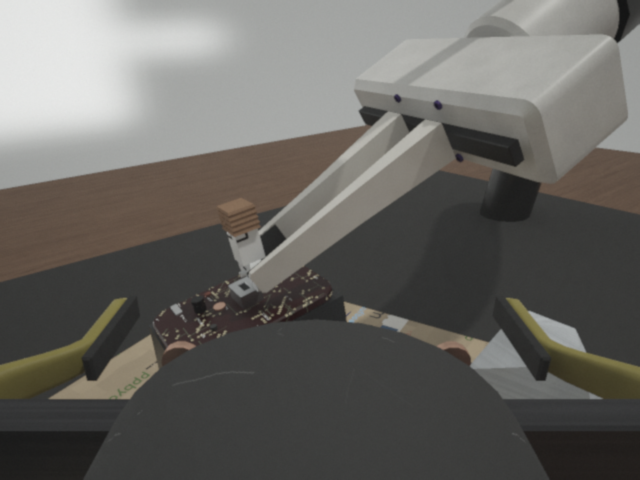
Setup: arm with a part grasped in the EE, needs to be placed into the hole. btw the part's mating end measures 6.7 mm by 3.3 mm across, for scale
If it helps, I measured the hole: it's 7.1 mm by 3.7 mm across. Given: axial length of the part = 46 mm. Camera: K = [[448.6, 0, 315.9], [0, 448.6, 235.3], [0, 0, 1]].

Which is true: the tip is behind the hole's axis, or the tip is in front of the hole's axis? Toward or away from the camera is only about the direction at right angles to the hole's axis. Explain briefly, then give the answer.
Tip at [258, 288], hole at [244, 286]
Gap along the axis ≈ 0.4 mm
Pushed straight in, it lands at [259, 289]
Its miss has a component of 7.1 px toward the viewer
Scale that way ≈ 1.01 px/mm
Offset = 7.1 / 1.01 = 7.0 mm
=> In front
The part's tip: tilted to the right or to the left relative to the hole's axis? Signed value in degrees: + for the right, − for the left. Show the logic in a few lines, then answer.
Tip at [258, 288]
30 mm back along its center line: [243, 235]
If it were straight, that would be at [245, 236]
The difference has a component of 1.4 px to the left
At about 2.11 px/mm, that's 1.4 / 2.11 = 0.7 mm
Its tail end leans asin(0.7 / 30) = 1° that way, so its tip points to the right
=> 1
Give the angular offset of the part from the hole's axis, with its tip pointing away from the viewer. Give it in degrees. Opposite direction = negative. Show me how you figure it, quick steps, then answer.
If it were straight, the part would be seen about 58° from end-on
It's seen about 63° from end-on
Its tail end leans 63 - 58 = 5° away from the viewer, so its tip points toward the viewer
=> -5
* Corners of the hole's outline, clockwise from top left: [238, 285], [244, 282], [250, 287], [244, 290]
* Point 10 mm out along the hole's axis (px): [240, 270]
